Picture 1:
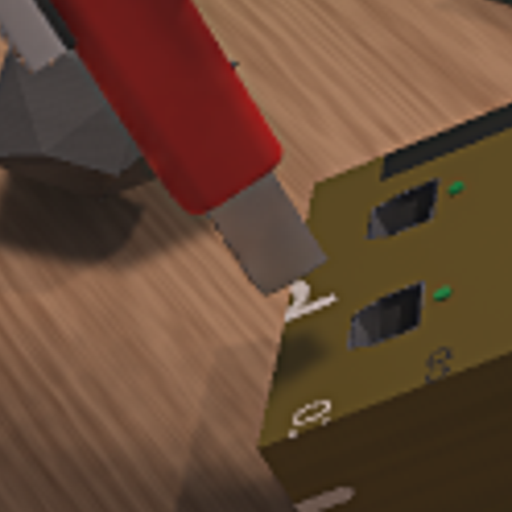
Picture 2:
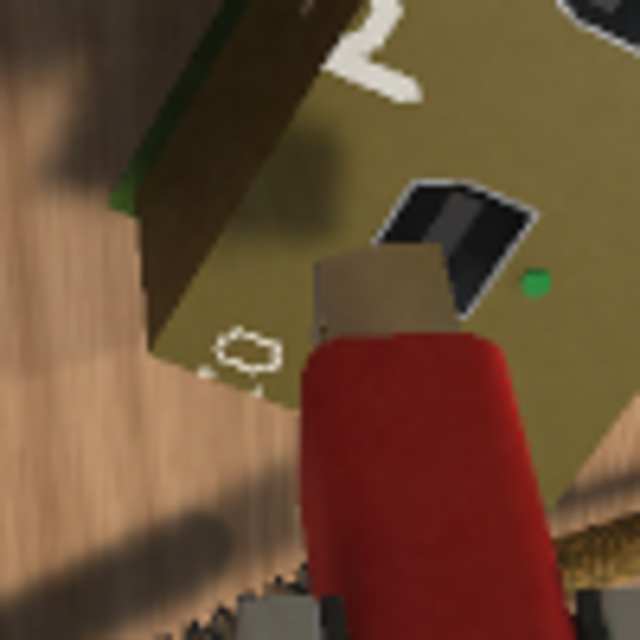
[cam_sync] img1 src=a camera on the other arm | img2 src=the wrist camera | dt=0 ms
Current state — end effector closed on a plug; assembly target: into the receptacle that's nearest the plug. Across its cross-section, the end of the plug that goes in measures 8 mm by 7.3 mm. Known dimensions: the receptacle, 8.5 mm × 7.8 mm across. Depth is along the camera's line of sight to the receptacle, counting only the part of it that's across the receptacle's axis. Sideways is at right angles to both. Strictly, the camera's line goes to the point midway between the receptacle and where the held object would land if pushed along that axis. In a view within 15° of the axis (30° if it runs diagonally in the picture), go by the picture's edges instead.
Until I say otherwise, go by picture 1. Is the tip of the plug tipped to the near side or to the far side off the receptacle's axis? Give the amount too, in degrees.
0 degrees

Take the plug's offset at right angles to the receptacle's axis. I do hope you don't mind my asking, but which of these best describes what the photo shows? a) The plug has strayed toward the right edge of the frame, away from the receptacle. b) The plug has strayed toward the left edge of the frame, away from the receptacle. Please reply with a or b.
b

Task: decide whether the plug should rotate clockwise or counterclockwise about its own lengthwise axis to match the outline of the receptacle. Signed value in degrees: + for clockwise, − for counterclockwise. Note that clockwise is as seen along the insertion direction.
27

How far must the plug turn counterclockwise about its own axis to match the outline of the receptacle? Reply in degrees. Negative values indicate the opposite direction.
-27
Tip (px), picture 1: (287, 269)
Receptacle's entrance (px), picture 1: (386, 318)
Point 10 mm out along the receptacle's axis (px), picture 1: (339, 241)
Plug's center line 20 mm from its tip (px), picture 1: (183, 106)
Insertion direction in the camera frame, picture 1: [0.40, 0.71, 0.58]
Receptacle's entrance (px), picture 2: (445, 242)
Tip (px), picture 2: (374, 298)
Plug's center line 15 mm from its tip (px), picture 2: (405, 454)
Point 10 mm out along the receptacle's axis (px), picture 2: (468, 334)
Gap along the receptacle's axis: 9.5 mm
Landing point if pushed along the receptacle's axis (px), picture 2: (356, 212)
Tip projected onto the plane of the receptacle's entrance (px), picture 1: (332, 341)

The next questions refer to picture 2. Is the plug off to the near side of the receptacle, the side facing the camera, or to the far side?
near

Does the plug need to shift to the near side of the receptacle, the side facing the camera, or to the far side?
far

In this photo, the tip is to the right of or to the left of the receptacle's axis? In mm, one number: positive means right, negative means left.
-5.0

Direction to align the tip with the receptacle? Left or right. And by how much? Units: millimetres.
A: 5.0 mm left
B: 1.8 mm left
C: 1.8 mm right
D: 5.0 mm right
D
